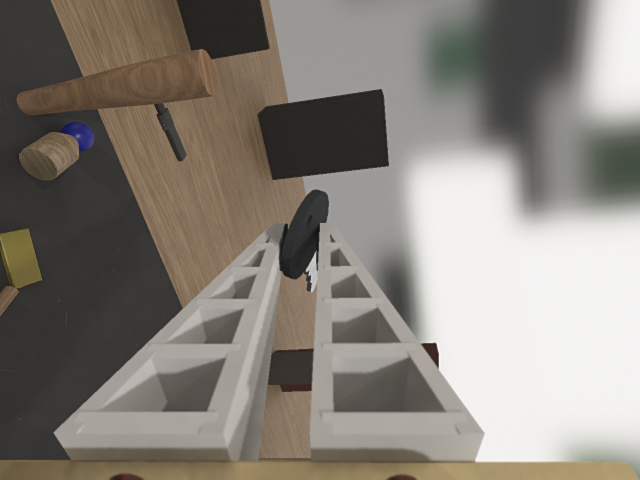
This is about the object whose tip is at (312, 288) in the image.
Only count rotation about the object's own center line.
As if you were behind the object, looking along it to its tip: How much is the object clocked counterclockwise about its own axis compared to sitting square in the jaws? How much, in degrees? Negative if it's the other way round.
-24
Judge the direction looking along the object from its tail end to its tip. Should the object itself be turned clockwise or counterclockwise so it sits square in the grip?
Counterclockwise
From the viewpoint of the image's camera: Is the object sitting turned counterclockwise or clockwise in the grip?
Clockwise
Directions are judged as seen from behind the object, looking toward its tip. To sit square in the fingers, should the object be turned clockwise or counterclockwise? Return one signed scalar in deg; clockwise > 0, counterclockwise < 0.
-24
